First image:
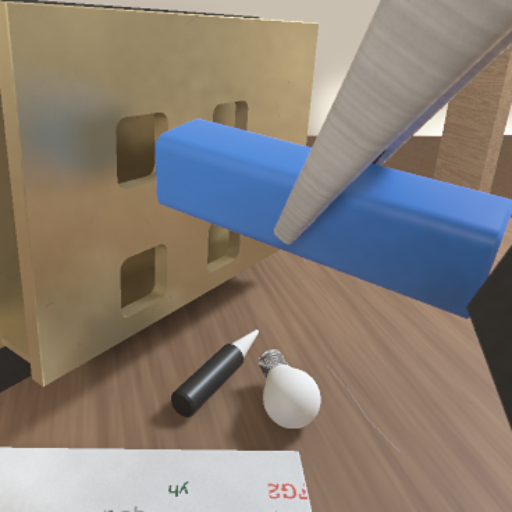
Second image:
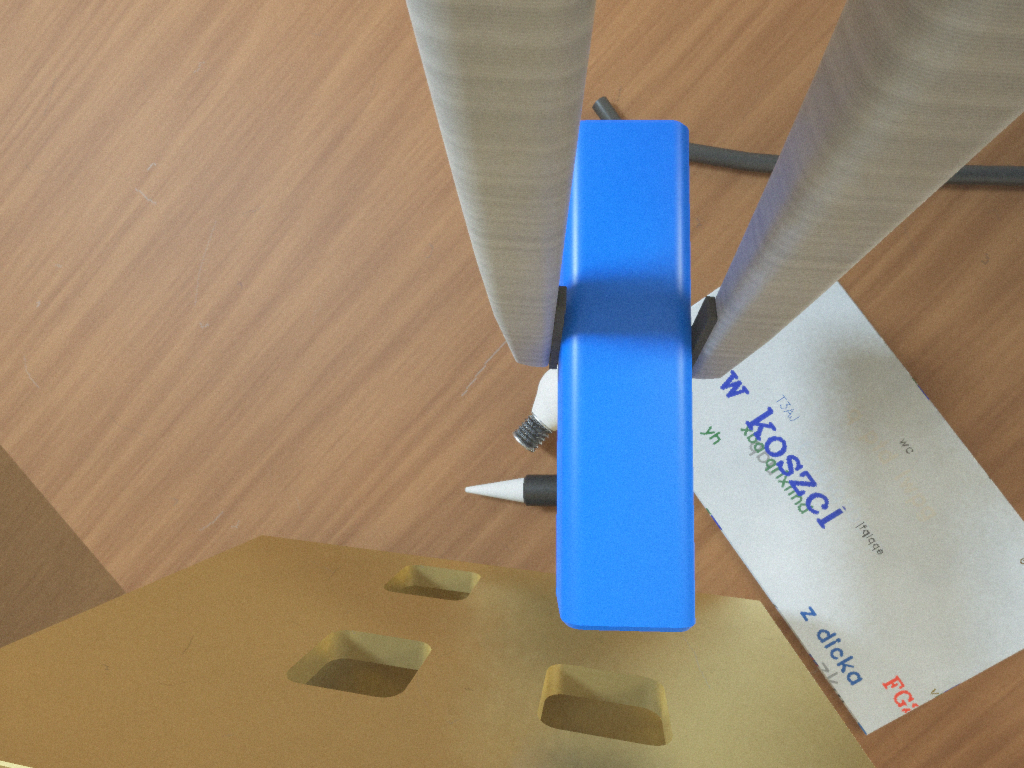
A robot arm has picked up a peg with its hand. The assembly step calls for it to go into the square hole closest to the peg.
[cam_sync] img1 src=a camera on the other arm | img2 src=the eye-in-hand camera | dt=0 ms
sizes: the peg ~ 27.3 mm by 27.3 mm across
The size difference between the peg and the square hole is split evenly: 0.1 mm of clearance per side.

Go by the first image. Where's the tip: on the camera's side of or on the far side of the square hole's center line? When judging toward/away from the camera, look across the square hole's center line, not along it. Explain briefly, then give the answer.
The first image: tip at [178, 160], square hole at [143, 150]
The second image: tip at [620, 611], square hole at [604, 700]
Let g be the gap along the axis, d the offset away from the first image's camera, and s the offset downward in the first image
s ≈ 0.6 mm
In the first image it looks 12.9 mm out along the axis: 0.72 g + 0.7 d = 12.9
In the second image it looks 2.0 mm across the axis (right is positive): -0.96 d + 0.3 s = 2.0
Solving: g = 19.8 mm, d = -1.9 mm
Final answer: camera's side
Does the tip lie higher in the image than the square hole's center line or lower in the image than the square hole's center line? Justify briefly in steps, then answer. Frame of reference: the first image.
Tip at [178, 160], square hole at [143, 150]
Gap along the axis ≈ 19.9 mm
Pushed straight in, it lands at [139, 151]
Its miss has a component of 1.6 px down in the image
Scale that way ≈ 2.59 px/mm
Offset = 1.6 / 2.59 = 0.6 mm
Final answer: lower
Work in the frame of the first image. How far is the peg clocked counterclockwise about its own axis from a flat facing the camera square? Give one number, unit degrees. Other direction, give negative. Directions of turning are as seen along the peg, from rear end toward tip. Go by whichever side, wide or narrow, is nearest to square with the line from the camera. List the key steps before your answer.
Across its tip, its midline runs from [177, 128] to [178, 191]
Square to the camera, that would run from [188, 127] to [168, 193]
So it's rolled about 29° counterclockwise
Final answer: +29
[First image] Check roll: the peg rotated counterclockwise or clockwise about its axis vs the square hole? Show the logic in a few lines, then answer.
Across its tip, its midline runs from [177, 128] to [178, 191]
Matched to the square hole, that would run from [180, 127] to [175, 192]
So it's rolled about 8° counterclockwise
Final answer: counterclockwise
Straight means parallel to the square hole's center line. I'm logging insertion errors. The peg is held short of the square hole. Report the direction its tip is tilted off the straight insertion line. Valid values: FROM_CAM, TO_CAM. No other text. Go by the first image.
TO_CAM
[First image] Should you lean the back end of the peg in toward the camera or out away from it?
toward
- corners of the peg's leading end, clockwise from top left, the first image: [154, 138], [198, 118], [198, 179], [157, 203]
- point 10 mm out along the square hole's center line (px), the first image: [162, 155]
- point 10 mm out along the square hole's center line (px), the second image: [607, 655]
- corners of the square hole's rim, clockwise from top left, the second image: [548, 661], [662, 679], [675, 749], [534, 724]
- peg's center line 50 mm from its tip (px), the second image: [619, 385]
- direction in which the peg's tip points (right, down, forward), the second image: [-0.01, 1.00, -0.09]
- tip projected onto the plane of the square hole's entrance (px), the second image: [613, 701]
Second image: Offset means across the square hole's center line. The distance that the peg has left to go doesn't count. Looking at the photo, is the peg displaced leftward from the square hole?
No
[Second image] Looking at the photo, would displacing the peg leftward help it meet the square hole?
Yes
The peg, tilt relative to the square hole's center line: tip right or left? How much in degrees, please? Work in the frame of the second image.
right, 5°
